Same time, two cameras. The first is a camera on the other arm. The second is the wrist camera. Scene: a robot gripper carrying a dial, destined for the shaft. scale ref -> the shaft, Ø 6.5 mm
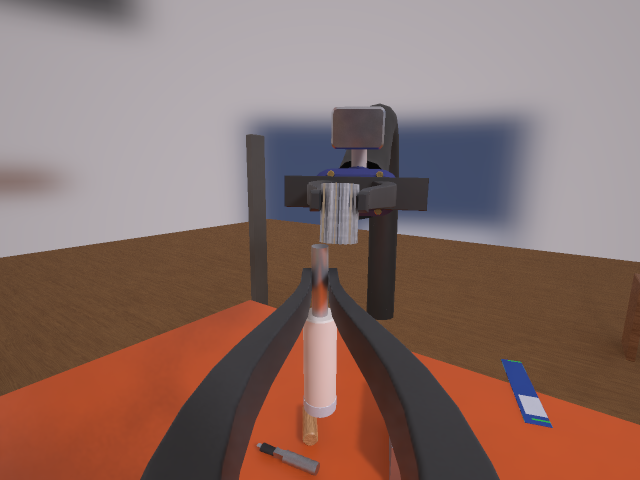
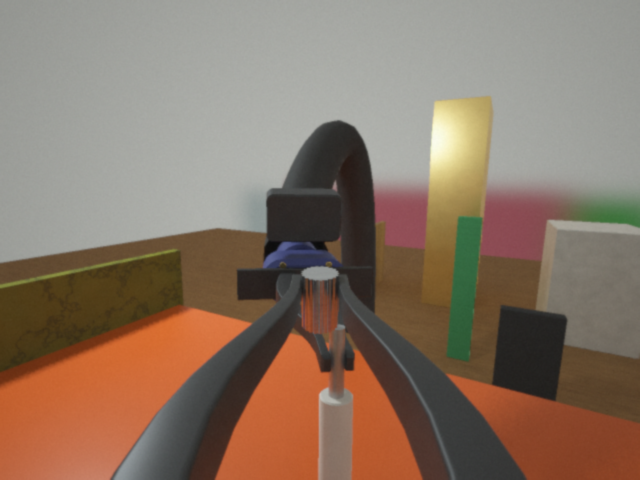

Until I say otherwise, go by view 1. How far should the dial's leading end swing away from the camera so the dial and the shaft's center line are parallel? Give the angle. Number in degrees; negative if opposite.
11

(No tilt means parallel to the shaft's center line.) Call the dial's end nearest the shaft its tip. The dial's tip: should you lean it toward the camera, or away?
away

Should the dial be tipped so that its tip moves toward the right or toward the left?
Its tip should move toward the right.

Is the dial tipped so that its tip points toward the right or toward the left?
Its tip points toward the left.

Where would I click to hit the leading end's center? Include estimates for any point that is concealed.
(338, 242)

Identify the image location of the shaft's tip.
(319, 246)

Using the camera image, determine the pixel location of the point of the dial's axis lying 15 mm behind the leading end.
(339, 202)

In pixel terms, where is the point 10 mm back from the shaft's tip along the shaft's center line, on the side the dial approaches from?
(319, 220)

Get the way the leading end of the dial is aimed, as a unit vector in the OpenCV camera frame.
[-0.03, 1.00, 0.08]

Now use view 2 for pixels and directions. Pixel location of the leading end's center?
(319, 324)

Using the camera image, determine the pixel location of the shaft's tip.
(337, 327)

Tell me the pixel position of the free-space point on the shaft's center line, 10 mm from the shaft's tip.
(337, 302)

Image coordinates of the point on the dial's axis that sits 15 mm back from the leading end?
(320, 289)

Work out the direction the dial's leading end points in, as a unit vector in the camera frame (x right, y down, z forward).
[0.00, 0.96, 0.28]

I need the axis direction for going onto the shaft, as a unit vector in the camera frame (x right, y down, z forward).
[-0.01, 1.00, 0.10]

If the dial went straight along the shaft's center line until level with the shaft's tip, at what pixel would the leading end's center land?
(319, 327)

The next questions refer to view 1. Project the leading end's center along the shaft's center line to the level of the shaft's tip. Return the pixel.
(338, 246)
